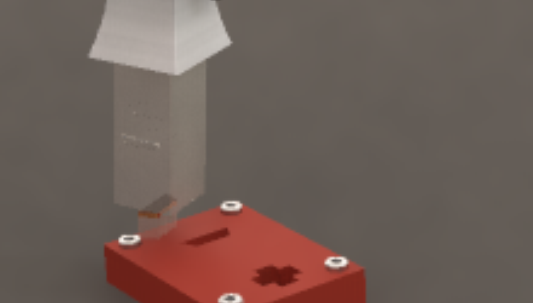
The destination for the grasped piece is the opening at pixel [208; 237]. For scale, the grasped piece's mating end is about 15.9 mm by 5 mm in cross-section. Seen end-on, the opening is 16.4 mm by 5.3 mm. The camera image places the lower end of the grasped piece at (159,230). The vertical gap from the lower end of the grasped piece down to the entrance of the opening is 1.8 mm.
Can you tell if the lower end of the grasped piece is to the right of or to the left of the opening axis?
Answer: left

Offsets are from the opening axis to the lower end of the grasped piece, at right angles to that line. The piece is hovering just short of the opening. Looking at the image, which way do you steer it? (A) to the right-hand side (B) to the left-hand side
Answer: A

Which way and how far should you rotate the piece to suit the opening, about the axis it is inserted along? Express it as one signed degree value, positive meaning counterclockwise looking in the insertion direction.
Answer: -27°

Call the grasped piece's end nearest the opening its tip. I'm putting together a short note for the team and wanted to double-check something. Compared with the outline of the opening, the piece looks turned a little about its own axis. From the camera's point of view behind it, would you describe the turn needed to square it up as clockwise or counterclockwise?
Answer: Clockwise

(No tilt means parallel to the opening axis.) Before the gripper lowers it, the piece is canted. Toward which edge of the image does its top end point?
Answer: Right

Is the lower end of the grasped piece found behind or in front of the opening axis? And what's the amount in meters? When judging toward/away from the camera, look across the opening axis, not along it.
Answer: 0.0037 m behind
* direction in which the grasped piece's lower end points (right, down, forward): [-0.01, 0.94, 0.34]
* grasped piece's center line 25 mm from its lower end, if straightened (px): (153,150)
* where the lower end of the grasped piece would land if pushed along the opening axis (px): (160,236)
